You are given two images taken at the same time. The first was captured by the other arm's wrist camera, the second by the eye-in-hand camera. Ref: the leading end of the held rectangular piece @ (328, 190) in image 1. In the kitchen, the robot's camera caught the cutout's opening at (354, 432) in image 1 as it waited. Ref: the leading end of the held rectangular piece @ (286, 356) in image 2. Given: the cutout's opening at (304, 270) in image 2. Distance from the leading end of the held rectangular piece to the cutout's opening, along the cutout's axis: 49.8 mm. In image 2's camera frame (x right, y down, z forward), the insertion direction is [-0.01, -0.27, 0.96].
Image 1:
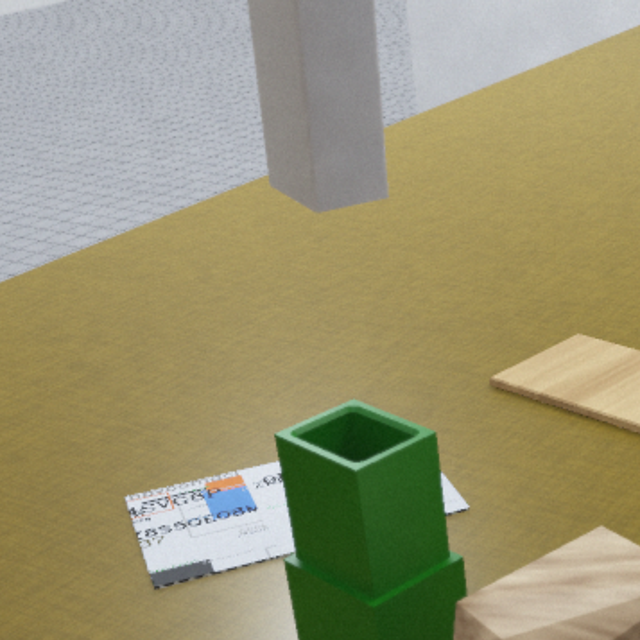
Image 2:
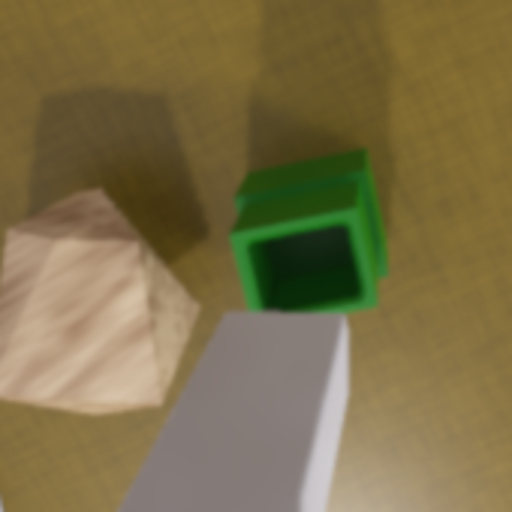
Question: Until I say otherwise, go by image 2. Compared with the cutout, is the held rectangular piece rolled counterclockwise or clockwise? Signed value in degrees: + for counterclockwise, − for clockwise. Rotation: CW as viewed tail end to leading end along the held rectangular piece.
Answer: -12

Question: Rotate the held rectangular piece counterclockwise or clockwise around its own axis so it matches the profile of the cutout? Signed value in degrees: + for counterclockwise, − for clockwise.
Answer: 12

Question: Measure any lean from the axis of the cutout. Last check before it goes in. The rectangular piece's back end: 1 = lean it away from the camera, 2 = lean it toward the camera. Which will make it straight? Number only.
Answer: 2

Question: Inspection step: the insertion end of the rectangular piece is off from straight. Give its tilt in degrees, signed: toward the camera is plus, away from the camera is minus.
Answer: 2°

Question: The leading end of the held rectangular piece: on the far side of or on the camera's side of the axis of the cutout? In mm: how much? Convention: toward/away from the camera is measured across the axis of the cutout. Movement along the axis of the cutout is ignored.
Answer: Far side, 1.6 mm

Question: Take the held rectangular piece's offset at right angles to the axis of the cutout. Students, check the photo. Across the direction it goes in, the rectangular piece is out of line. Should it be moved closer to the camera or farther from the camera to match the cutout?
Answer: Closer

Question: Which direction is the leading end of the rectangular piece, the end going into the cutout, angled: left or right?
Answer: right

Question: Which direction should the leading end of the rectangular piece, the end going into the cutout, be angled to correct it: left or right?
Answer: left
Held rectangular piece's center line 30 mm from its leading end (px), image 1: (312, 21)
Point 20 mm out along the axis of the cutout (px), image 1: (341, 341)
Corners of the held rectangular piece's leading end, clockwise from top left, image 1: (267, 184), (339, 169), (391, 197), (316, 213)
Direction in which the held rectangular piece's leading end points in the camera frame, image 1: [0.00, 0.85, 0.53]
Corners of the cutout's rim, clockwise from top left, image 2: (245, 244), (346, 223), (363, 297), (263, 317)
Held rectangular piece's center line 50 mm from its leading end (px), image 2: (238, 490)
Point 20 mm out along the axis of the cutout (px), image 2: (298, 297)
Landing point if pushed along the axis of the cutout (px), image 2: (303, 278)
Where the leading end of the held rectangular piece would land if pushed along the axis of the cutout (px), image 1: (362, 431)
